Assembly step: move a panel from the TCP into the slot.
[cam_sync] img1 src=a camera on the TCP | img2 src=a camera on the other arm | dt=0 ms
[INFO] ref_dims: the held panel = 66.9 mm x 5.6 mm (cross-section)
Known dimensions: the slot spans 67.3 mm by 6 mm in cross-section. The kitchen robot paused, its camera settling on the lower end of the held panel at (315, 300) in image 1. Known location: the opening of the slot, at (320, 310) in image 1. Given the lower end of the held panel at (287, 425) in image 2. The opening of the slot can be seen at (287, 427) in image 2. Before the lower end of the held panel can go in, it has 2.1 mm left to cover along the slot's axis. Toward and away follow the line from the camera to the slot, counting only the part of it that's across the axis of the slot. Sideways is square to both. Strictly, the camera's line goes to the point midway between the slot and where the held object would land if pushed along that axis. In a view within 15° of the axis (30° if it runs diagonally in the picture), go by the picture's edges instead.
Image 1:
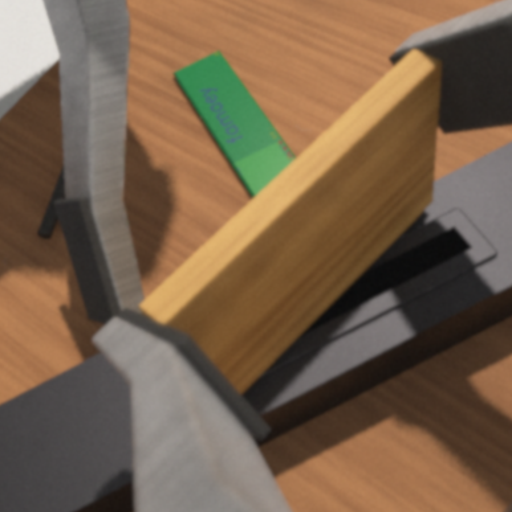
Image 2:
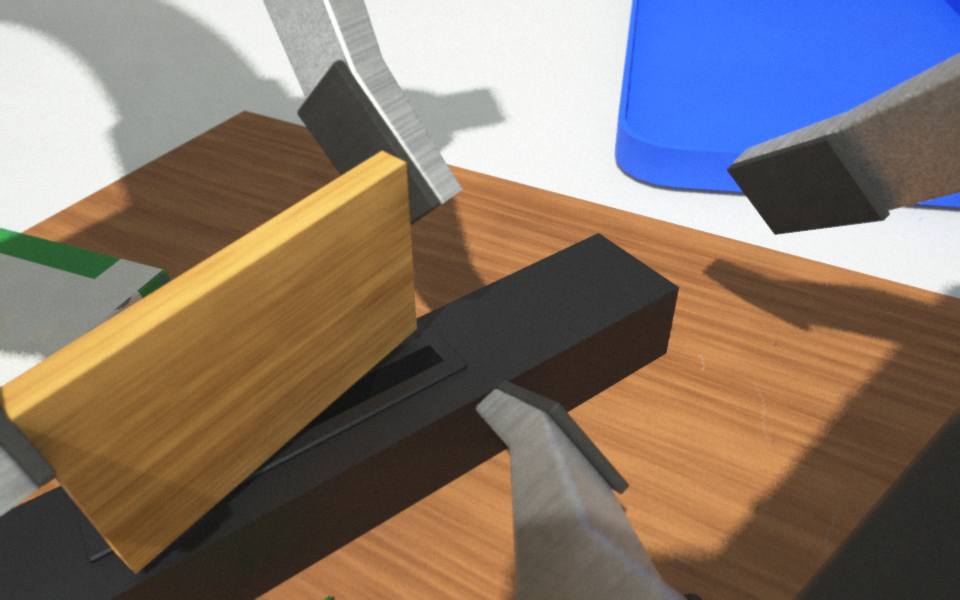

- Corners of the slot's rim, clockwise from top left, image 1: (169, 372), (454, 226), (472, 247), (182, 397)
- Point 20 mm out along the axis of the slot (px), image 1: (318, 268)
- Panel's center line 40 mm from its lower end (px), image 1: (297, 186)
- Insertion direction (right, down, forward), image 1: [0.24, 0.50, 0.83]
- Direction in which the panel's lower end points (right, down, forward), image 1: [0.29, 0.57, 0.77]
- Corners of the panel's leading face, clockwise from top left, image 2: (115, 553), (397, 317), (416, 329), (136, 574)
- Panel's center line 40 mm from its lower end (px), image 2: (238, 267)
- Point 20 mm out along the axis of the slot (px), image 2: (260, 353)
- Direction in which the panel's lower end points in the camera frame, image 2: [-0.02, 0.71, 0.71]
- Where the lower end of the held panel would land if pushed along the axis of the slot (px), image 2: (290, 432)
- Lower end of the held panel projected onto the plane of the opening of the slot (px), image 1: (316, 305)
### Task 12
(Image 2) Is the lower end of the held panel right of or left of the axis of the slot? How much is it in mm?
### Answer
Right, 0.2 mm
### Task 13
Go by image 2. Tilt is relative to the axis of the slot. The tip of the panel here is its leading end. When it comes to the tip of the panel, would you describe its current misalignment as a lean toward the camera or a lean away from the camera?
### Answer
Away
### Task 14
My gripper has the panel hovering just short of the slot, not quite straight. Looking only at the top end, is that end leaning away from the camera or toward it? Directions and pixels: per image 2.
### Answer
Toward the camera.
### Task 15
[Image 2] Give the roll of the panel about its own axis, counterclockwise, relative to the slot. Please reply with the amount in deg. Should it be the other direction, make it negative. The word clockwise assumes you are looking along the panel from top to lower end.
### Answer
18.1
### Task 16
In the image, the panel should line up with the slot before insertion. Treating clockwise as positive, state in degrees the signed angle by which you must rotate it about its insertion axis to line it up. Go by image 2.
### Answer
+18.1°
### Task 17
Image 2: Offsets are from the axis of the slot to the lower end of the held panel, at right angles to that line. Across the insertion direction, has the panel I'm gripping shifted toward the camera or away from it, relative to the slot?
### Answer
It has shifted toward the camera.
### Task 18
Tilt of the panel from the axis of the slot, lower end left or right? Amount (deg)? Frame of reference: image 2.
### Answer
Left, 1.4°
